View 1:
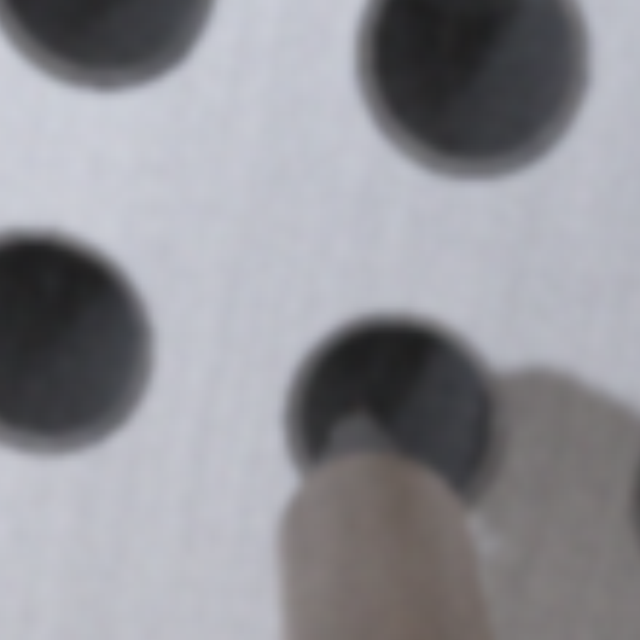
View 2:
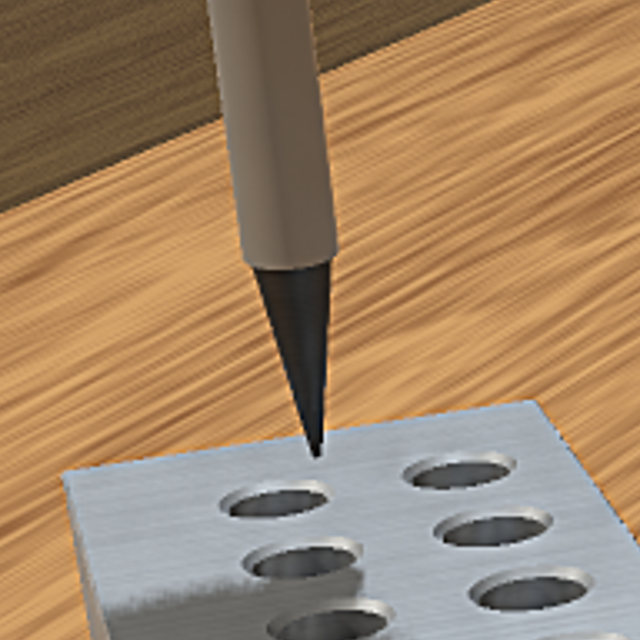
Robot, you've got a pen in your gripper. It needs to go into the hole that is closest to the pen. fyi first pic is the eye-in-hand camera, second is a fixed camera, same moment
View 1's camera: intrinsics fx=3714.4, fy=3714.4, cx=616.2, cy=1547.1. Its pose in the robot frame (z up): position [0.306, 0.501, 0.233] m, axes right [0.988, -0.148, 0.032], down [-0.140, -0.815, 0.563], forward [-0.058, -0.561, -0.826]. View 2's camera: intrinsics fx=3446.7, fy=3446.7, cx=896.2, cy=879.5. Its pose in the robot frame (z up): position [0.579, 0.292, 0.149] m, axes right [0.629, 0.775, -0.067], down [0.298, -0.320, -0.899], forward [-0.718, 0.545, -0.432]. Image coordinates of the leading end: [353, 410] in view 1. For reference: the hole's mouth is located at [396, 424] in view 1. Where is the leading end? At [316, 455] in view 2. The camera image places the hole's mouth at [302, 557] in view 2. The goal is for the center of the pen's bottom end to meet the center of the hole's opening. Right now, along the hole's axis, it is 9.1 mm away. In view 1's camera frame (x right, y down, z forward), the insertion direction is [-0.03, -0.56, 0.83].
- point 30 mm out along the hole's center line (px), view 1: [385, 627]
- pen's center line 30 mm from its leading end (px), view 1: [384, 625]
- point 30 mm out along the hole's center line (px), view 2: [257, 257]
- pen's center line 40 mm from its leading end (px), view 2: [265, 50]
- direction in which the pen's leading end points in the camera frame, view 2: [0.04, 0.87, 0.49]
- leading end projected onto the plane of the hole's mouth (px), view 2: [329, 543]
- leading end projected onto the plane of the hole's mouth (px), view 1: [358, 357]
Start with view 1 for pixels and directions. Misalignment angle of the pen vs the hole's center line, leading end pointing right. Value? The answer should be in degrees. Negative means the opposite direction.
-4
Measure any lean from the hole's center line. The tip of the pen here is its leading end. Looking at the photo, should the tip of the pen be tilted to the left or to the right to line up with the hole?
To the right.
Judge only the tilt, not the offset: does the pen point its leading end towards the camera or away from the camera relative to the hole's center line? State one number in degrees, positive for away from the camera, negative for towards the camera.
0
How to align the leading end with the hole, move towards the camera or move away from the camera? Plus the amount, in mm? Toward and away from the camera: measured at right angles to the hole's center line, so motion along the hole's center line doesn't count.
away, 3.4 mm
